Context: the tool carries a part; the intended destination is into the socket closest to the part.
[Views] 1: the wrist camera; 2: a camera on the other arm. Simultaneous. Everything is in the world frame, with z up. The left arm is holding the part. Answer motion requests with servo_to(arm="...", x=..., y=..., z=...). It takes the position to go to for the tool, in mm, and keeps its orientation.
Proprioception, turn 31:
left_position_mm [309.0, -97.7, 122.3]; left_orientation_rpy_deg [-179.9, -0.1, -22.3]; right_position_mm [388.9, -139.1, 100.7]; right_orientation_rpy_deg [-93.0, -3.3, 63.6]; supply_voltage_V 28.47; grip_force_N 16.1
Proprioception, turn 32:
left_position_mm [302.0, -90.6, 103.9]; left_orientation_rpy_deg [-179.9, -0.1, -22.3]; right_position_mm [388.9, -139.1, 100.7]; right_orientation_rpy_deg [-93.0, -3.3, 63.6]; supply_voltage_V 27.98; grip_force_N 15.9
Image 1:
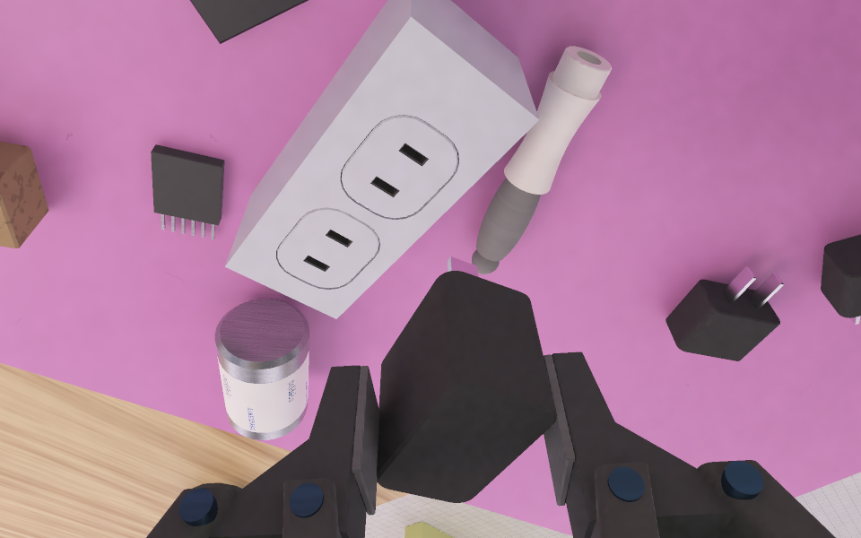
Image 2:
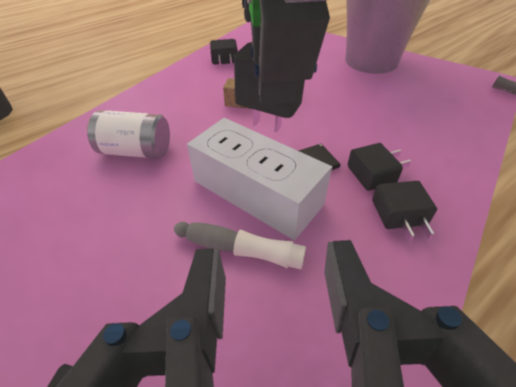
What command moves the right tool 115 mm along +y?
servo_to(arm="right", x=388.9, y=-24.1, z=100.7)

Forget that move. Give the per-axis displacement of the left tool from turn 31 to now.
[-7.0, 7.1, -18.4]

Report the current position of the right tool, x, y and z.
[388.9, -139.1, 100.7]

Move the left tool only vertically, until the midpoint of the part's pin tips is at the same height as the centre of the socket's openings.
servo_to(arm="left", x=302.0, y=-90.6, z=65.7)
